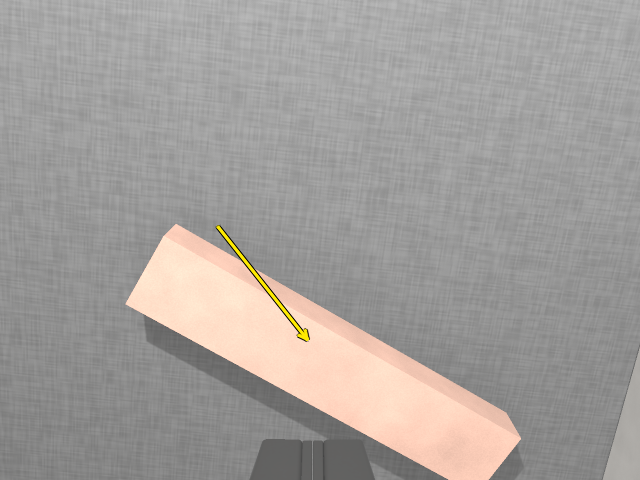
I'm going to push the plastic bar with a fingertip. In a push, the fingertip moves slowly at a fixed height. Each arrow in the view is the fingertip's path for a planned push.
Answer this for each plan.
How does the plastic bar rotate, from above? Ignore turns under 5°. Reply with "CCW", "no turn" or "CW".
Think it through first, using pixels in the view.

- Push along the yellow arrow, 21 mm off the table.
Center of mass: [329, 362]
Path: [218, 226] to [307, 339]
The line of the push goes through the center of mass.
The fingertip meets that side 67° from head-on, so it slides along it, and the force ends up right of the center of mass.
That turns it counterclockwise.
Answer: CCW
